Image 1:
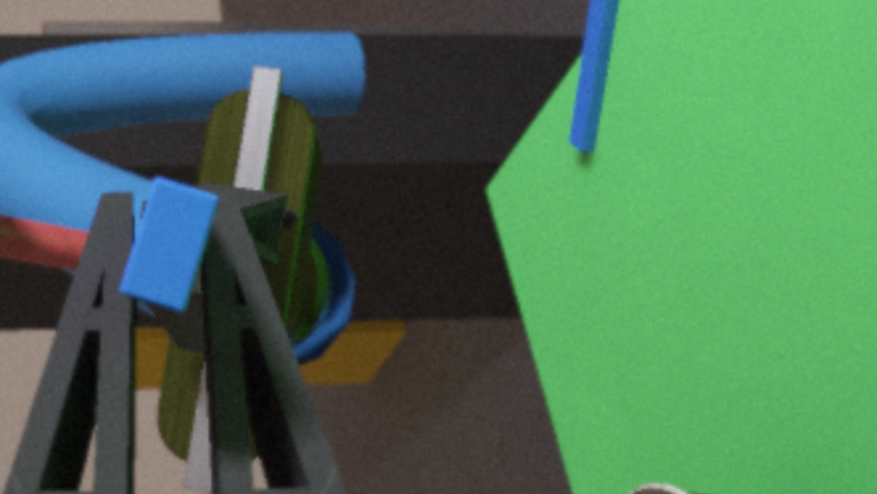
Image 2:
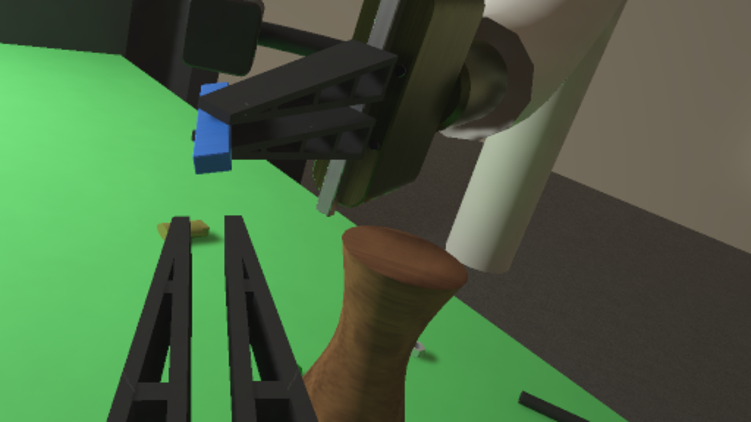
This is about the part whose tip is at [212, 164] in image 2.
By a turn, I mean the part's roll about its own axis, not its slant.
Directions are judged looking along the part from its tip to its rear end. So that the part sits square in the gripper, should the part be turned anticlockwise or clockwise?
clockwise
